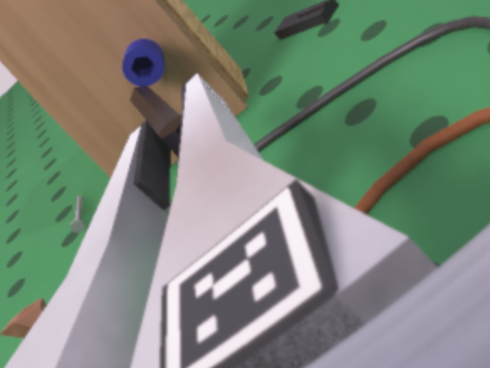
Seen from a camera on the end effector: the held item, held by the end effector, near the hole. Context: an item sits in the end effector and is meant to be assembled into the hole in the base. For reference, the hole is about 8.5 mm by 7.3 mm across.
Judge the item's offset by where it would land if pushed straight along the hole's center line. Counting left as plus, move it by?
1 mm
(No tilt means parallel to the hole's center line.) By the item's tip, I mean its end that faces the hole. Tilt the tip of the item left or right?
Right
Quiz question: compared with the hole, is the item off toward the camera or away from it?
Away from it
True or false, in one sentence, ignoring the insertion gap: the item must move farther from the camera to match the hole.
False, it must not move farther from the camera.
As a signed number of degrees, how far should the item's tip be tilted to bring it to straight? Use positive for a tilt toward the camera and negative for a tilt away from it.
+12°
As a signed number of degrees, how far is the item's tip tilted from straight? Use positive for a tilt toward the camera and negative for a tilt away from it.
-12°
